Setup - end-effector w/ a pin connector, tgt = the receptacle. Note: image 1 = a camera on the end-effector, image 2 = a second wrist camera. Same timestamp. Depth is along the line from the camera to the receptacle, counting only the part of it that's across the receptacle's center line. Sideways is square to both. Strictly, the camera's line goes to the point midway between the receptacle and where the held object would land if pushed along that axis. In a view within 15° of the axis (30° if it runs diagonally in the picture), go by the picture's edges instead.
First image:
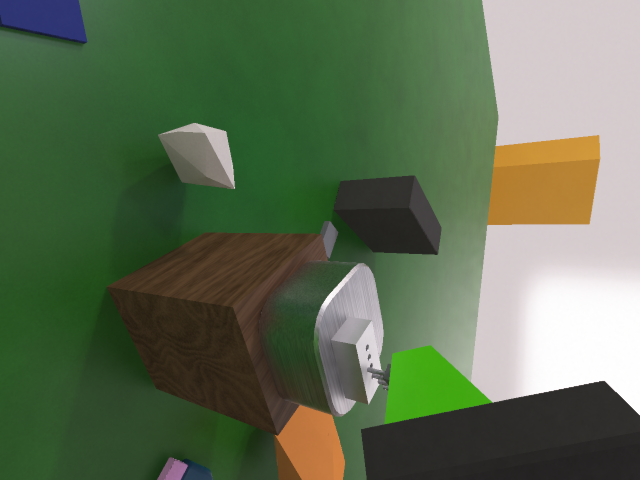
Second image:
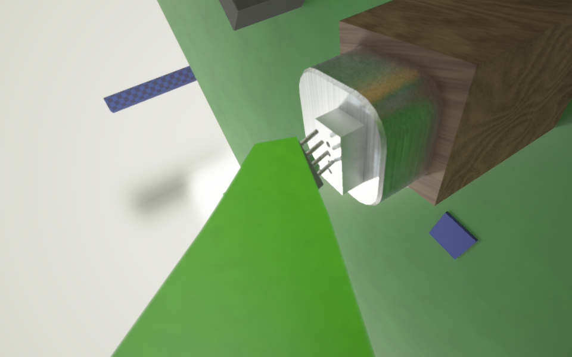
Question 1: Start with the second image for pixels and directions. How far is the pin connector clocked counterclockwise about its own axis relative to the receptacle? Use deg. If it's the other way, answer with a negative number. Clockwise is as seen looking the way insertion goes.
22

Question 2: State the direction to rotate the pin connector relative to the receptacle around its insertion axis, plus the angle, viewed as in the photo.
clockwise, 22°

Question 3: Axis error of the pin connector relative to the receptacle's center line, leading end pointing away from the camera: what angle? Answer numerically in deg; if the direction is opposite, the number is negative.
1

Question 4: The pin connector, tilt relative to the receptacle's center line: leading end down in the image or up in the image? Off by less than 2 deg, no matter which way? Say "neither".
Up

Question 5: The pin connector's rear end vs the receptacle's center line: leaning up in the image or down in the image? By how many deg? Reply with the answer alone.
12 deg down

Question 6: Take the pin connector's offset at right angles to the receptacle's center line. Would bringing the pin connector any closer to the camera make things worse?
Yes

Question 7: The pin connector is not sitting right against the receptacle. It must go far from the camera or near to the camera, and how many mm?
Far from the camera, by 4.2 mm.

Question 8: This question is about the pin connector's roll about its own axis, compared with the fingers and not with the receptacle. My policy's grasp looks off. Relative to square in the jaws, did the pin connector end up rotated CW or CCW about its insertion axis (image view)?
CCW

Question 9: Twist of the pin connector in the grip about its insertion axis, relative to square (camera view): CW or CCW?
CCW
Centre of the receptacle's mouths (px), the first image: (370, 362)
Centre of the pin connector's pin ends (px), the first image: (376, 378)
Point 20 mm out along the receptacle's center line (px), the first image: (438, 376)
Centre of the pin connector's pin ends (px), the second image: (325, 146)
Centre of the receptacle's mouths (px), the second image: (329, 158)
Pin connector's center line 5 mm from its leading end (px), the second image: (312, 157)
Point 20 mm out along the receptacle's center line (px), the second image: (269, 190)
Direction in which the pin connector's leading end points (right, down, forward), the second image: [0.73, -0.63, 0.27]
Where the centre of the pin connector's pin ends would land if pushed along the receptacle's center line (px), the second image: (329, 144)
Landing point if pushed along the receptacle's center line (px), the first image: (372, 377)
